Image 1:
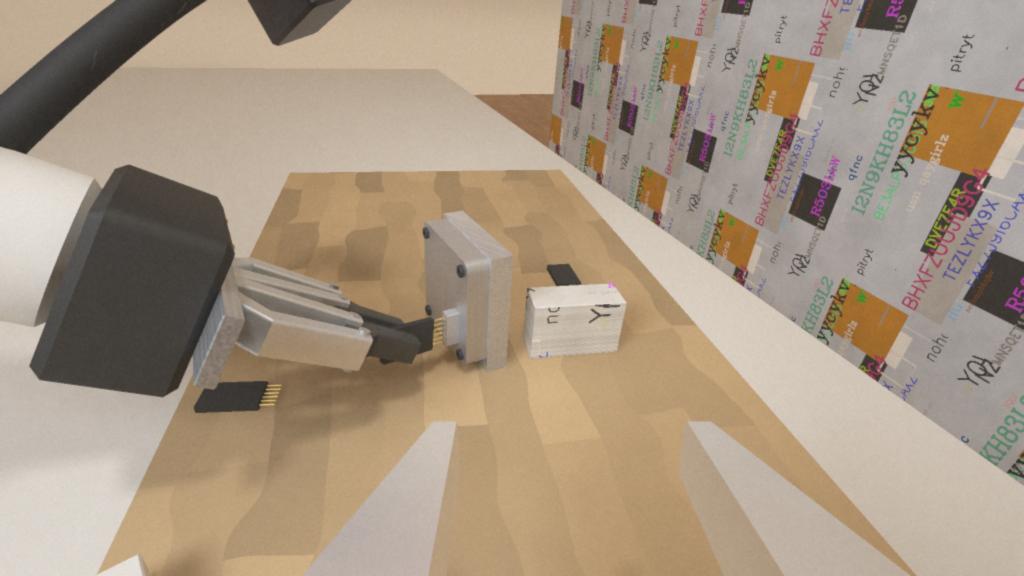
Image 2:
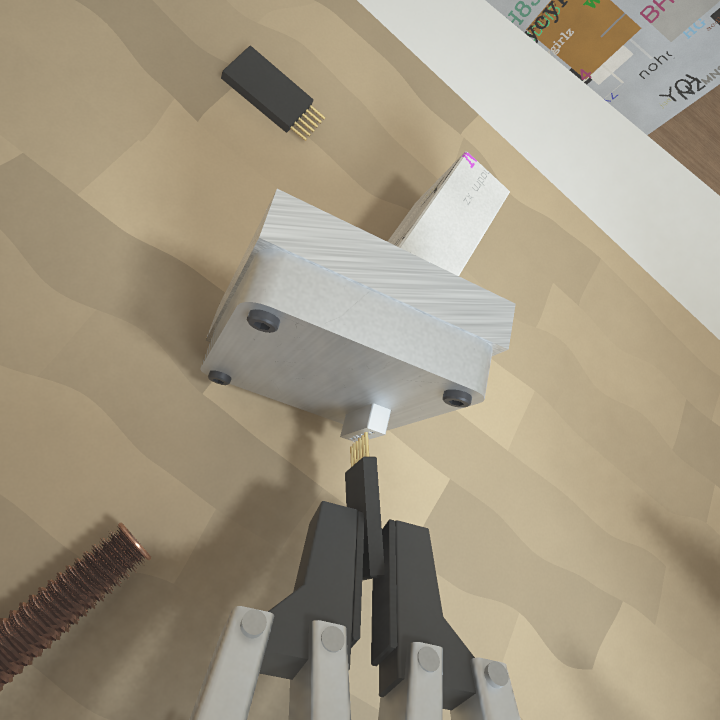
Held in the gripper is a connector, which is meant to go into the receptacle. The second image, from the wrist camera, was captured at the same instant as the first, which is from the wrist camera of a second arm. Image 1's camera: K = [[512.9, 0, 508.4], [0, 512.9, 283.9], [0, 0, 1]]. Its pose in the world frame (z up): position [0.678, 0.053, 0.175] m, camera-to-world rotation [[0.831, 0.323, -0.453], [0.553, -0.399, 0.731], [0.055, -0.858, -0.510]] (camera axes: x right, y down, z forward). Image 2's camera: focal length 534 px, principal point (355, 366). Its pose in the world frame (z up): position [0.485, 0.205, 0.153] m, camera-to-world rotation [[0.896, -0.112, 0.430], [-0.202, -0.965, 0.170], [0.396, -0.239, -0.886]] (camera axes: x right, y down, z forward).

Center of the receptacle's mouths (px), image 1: (444, 328)
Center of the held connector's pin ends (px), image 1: (442, 330)
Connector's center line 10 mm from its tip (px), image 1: (425, 335)
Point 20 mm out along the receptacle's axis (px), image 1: (405, 339)
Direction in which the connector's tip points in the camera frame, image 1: [0.71, -0.17, 0.68]
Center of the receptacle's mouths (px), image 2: (361, 435)
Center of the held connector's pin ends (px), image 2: (358, 439)
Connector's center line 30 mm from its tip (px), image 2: (365, 561)
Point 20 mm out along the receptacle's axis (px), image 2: (342, 512)
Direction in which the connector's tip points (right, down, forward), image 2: [-0.05, -0.91, 0.41]
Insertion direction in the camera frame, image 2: [0.24, -0.91, 0.35]
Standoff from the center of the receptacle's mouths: 1.1 mm
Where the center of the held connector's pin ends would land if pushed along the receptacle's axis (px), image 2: (359, 435)
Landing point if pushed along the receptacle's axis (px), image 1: (444, 329)

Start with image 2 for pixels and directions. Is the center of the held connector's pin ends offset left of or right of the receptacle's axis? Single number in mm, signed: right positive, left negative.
-0.5

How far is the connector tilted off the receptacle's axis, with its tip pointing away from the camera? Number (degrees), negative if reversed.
4

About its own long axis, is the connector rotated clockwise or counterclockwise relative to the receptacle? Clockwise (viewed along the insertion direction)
Counterclockwise

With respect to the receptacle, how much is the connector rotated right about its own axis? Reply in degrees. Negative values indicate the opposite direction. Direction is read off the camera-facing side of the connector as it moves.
-8

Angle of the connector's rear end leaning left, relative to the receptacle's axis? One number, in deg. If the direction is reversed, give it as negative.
-17

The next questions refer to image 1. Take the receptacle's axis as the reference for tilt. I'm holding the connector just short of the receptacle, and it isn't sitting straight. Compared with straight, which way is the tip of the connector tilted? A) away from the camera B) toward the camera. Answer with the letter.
A

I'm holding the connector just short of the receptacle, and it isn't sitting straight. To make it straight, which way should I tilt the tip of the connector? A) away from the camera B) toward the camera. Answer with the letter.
B
